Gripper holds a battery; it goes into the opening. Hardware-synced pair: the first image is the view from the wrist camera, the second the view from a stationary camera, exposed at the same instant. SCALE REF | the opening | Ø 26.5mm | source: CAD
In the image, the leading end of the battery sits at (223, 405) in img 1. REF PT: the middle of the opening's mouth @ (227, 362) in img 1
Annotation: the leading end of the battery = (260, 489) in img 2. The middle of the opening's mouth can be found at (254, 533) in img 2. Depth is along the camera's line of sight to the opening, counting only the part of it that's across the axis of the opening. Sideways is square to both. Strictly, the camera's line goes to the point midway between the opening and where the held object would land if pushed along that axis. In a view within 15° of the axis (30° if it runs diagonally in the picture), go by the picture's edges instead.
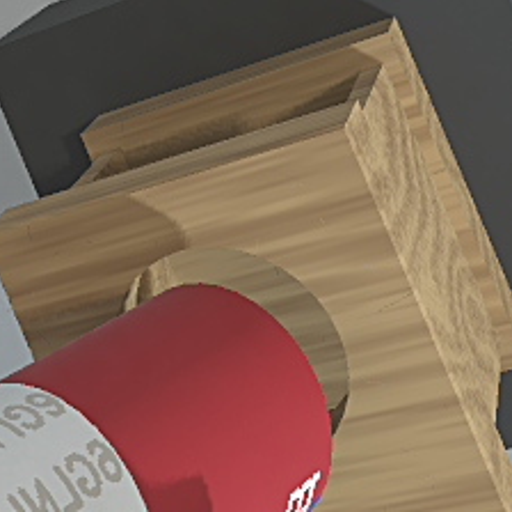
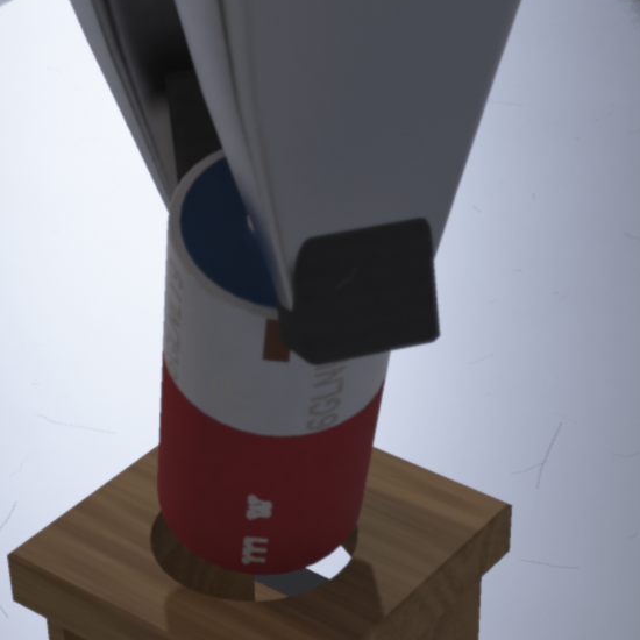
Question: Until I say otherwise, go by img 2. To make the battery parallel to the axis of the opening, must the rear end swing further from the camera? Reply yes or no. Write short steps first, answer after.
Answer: If it were straight, the battery would be seen about 53° from end-on
It's seen about 34° from end-on
Its rear end leans 53 - 34 = 19° nearer to the camera, so its tip points further from the camera
So: Yes

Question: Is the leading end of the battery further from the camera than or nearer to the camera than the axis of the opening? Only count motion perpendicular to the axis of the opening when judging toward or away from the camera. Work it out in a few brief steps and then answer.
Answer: Img 2: tip at (260, 489), opening at (254, 533)
Img 1: tip at (223, 405), opening at (227, 362)
Let g be the gap along the axis, d the offset away from img 2's camera, and s the offset to the right in img 2
s ≈ 1.0 mm
In img 2 it looks 5.6 mm out along the axis: 0.78 g + 0.62 d = 5.6
In img 1 it looks 1.5 mm across the axis (right is positive): 1.0 d - 0.08 s = 1.5
Solving: g = 5.9 mm, d = 1.6 mm
So: Further

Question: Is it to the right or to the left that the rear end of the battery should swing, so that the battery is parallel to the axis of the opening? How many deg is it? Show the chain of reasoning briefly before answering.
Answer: Tip at (260, 489)
30 mm back along its center line: (276, 341)
If it were straight, that would be at (252, 285)
The difference has a component of 21.5 px to the right
At about 8.65 px/mm, that's 21.5 / 8.65 = 2.5 mm
Its rear end leans asin(2.5 / 30) = 5° that way, so its tip points to the left
So: Left, 5°
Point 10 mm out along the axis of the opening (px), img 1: (204, 411)
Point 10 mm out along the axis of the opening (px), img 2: (251, 470)
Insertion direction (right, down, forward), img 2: [0.01, 0.81, 0.58]
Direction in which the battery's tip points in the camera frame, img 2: [-0.09, 0.58, 0.81]
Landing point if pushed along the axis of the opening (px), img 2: (261, 525)
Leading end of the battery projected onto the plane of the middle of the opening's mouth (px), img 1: (236, 377)
